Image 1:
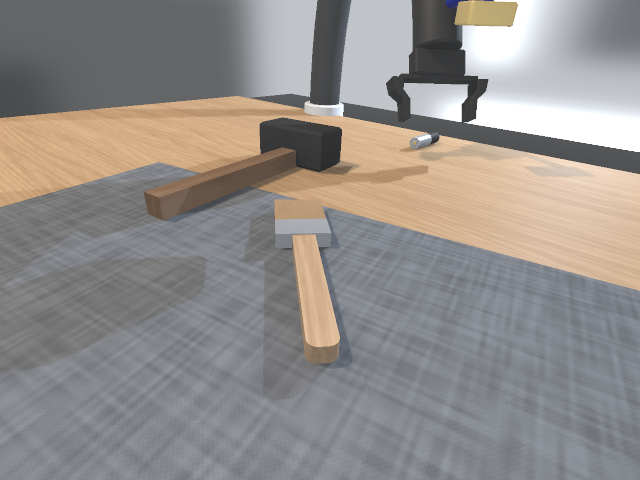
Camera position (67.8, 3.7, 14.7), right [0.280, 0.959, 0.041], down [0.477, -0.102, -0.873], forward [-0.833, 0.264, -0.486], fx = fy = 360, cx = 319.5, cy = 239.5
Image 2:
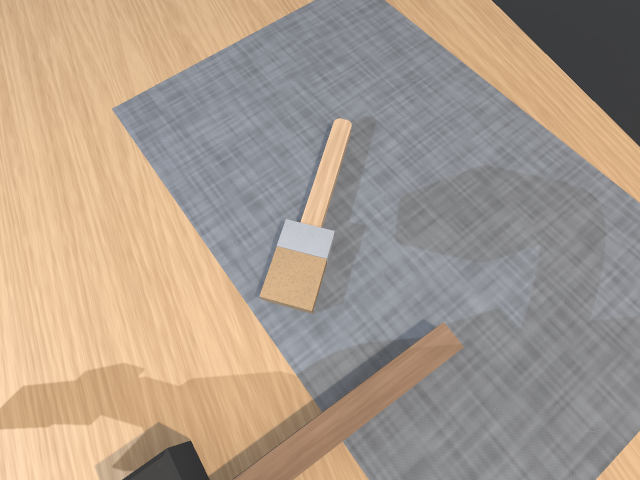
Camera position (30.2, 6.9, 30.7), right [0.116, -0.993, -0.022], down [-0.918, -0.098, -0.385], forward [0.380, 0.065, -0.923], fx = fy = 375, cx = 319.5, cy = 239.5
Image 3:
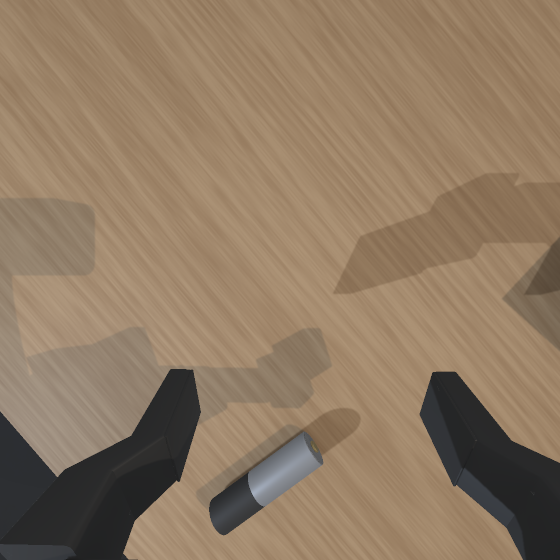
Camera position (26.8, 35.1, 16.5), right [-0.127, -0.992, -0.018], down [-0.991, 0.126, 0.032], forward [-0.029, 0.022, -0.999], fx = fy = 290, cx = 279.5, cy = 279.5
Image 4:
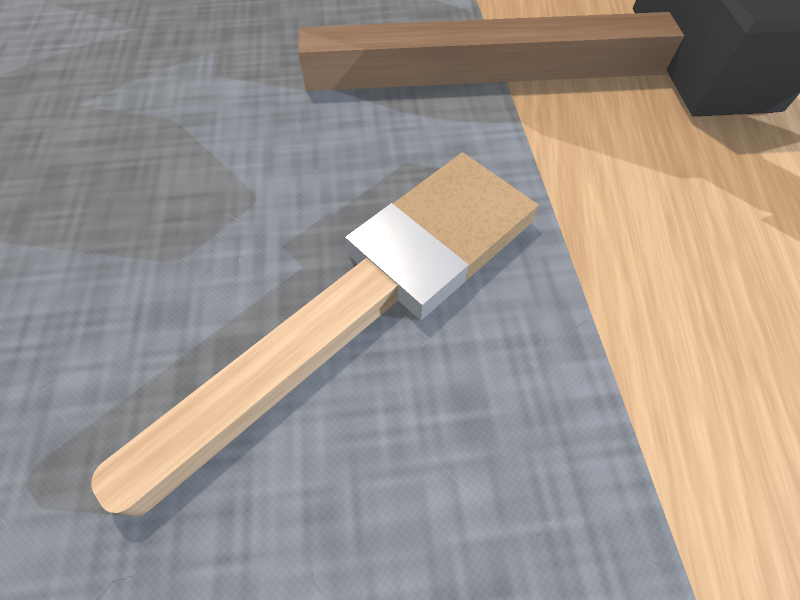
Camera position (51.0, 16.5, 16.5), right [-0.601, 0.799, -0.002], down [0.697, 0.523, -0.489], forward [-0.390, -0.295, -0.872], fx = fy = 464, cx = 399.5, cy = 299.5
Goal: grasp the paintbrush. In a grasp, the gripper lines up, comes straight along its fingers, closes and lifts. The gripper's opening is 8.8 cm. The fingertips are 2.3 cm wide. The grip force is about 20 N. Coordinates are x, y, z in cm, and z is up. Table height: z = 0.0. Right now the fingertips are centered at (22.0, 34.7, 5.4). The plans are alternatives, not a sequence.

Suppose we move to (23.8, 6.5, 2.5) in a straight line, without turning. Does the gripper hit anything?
Yes.

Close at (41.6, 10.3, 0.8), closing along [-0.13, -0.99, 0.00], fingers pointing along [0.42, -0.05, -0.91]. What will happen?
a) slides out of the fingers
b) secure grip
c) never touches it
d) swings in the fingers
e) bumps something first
b

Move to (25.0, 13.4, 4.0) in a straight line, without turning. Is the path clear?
No.

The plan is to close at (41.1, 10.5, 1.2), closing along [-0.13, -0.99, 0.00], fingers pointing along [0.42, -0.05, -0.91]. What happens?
It's held firmly, and lifts cleanly.

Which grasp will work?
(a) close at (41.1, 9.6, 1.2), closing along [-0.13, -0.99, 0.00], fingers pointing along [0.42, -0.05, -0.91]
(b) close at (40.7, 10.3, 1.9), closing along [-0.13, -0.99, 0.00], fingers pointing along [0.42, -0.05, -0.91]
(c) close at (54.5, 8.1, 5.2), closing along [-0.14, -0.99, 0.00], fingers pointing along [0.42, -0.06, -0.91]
(a)

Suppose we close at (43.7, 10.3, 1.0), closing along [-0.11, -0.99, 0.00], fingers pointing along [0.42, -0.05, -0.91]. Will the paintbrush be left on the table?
No.

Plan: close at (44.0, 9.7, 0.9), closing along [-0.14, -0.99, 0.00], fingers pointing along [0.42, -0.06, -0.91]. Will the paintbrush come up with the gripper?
Yes

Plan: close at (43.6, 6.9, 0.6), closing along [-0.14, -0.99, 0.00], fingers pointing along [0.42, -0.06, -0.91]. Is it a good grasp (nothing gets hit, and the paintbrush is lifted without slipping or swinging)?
No.

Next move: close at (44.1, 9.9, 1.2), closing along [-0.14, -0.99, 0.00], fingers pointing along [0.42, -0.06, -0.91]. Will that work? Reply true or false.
true
